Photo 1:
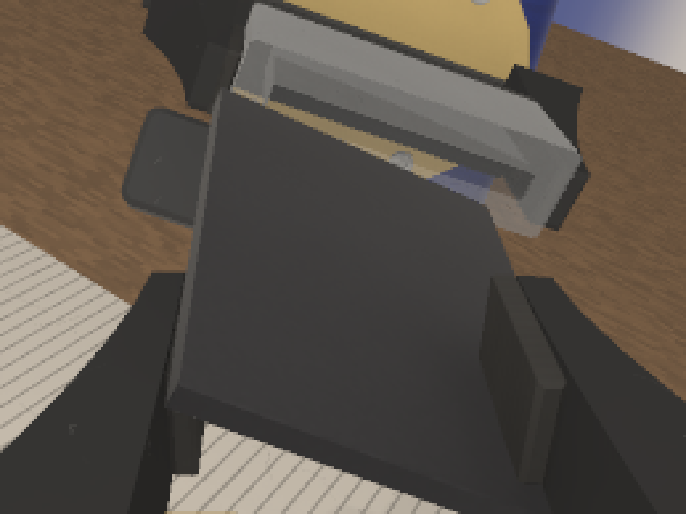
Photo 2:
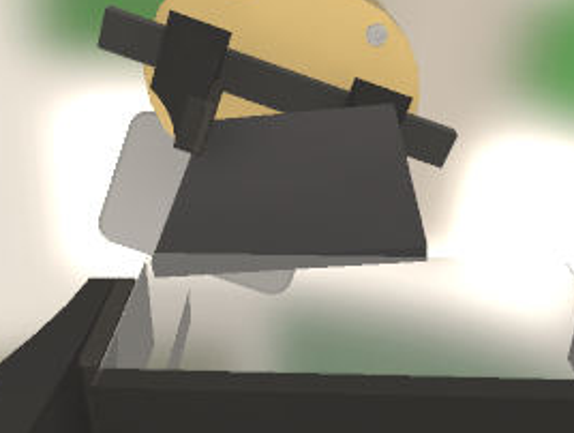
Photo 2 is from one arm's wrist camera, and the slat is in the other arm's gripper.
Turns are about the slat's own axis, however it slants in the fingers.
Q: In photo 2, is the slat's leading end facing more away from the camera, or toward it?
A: toward
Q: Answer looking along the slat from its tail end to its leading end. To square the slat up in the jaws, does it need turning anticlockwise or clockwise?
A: anticlockwise
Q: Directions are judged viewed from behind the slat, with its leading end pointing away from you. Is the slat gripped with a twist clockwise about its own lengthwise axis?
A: yes
